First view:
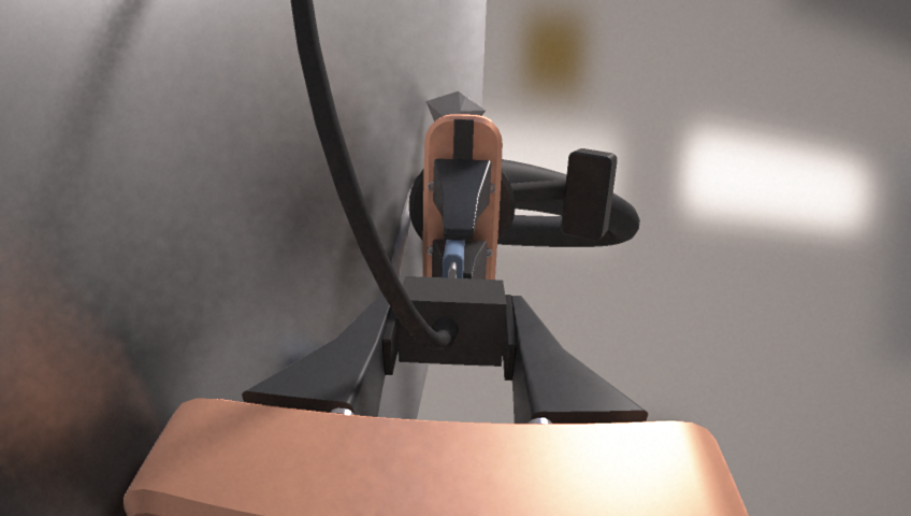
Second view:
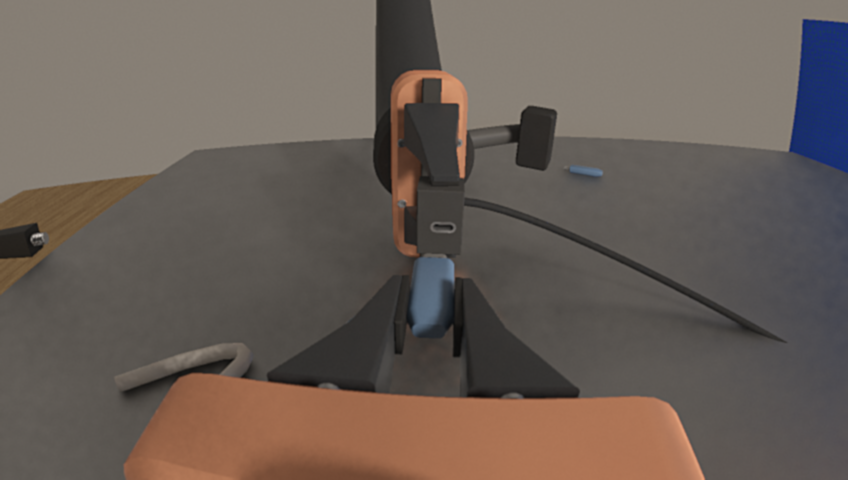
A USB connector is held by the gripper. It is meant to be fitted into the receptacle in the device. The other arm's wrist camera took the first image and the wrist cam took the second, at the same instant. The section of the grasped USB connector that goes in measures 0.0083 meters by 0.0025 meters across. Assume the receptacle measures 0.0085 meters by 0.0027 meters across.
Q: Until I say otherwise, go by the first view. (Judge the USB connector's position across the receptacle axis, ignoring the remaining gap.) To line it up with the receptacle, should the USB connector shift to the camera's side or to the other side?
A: the camera's side
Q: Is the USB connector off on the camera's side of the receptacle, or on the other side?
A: the other side
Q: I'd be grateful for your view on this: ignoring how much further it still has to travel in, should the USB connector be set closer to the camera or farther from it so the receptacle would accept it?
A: closer
